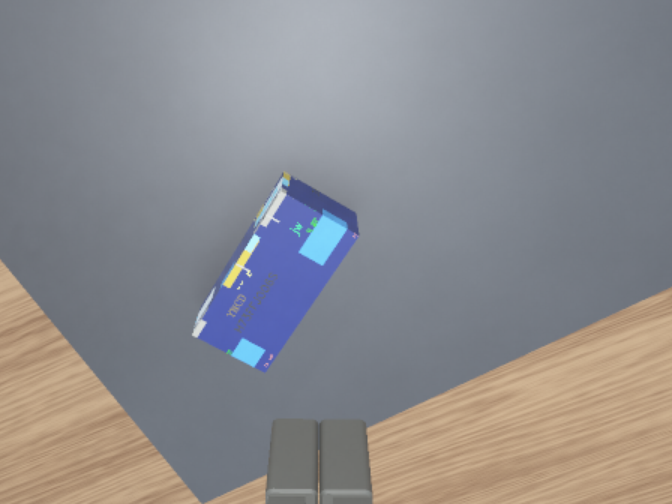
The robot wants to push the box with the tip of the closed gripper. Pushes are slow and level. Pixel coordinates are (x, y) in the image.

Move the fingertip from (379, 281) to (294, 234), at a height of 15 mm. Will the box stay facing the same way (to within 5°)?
No
